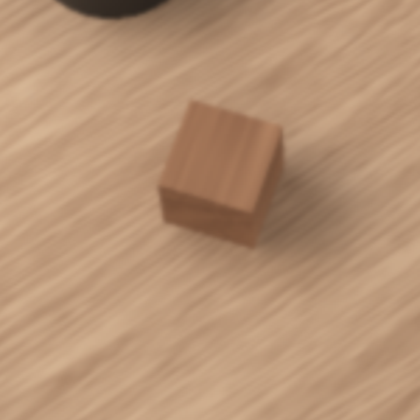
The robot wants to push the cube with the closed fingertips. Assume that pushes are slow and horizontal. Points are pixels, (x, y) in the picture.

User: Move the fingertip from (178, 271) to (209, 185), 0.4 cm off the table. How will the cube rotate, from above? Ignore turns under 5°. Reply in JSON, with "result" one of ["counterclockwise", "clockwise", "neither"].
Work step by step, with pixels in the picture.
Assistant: In the picture, it goes mostly up.
The center of mass is at (222, 174). Projected to the push's height, it's at (223, 188).
The push's line passes left of the center of mass.
Pushing up, left of the center of mass, turns it clockwise.
Answer: {"result": "clockwise"}
